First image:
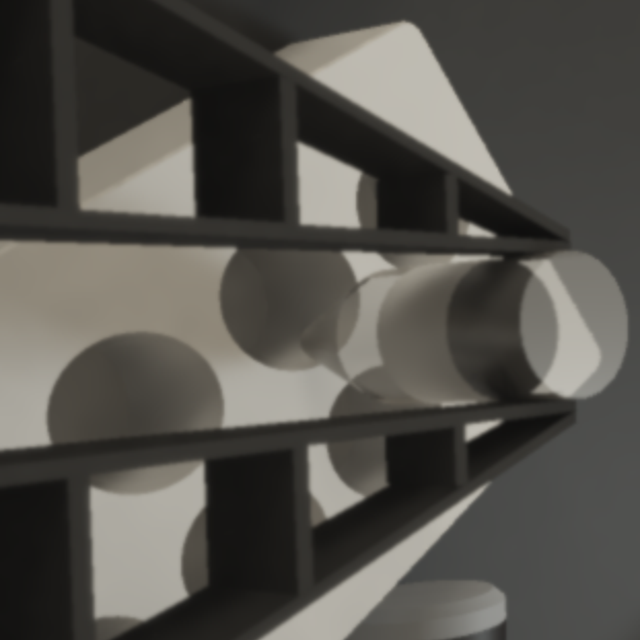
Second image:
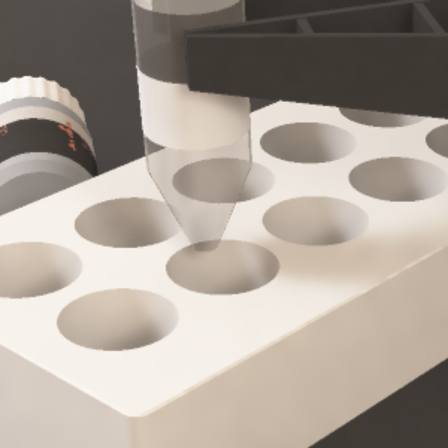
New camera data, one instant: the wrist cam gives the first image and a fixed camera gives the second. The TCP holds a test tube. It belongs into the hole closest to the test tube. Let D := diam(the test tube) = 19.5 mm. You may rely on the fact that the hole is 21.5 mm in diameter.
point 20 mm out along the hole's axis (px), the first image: (385, 294)
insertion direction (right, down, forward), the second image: [-0.05, 0.84, 0.54]
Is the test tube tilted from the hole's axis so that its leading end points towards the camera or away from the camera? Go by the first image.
towards
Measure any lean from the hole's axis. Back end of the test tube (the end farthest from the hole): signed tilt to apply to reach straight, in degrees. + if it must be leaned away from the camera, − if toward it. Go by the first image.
-2°
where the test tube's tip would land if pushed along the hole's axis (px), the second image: (205, 251)
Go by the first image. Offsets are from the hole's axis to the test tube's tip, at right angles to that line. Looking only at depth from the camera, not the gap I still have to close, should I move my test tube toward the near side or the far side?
Toward the near side.
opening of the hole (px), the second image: (223, 266)
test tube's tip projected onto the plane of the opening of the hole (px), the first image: (309, 342)
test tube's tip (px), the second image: (205, 245)
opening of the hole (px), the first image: (293, 298)
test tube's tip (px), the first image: (315, 341)
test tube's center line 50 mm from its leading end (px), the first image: (573, 324)
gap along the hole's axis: 1.3 mm
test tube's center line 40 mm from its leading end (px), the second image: (191, 50)
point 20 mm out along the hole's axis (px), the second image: (219, 171)
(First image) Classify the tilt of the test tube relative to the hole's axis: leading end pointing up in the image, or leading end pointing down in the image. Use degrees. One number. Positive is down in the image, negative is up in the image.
1
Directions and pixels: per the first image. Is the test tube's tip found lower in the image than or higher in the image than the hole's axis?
lower
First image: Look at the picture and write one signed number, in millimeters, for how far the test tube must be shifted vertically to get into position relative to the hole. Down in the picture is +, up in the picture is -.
-6.5 mm
